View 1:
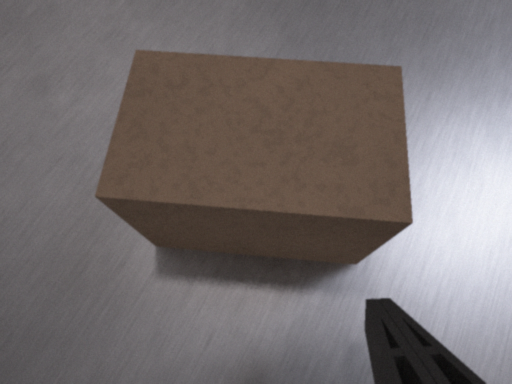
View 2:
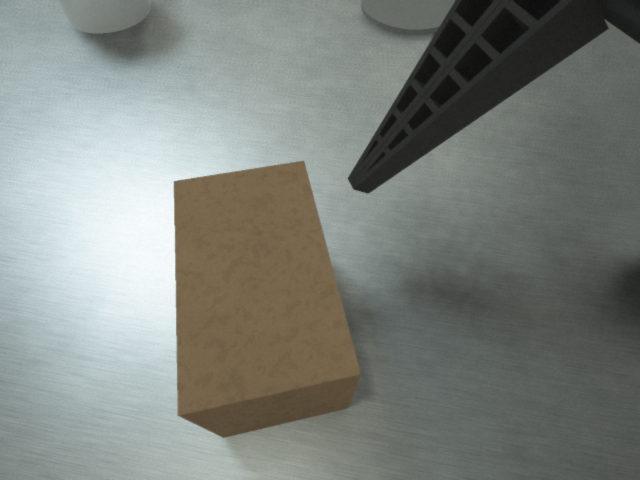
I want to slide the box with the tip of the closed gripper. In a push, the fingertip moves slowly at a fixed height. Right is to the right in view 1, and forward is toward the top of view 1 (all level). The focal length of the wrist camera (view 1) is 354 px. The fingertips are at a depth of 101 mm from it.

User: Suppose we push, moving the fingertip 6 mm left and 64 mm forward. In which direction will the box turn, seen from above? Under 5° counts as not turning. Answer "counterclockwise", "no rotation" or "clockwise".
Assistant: counterclockwise

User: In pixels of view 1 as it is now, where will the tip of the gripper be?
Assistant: (335, 123)

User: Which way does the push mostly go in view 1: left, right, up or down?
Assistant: up

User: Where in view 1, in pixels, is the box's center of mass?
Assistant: (259, 170)

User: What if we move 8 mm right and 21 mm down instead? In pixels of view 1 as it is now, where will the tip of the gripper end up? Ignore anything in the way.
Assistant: (383, 316)

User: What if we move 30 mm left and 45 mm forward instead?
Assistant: (270, 172)

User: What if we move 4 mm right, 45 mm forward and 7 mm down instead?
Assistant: (366, 179)

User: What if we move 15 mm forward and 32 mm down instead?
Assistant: (347, 277)

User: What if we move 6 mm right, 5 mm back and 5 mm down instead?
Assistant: (394, 331)

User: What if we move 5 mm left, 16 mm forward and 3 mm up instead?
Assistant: (356, 256)

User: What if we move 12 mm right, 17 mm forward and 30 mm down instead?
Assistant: (379, 271)
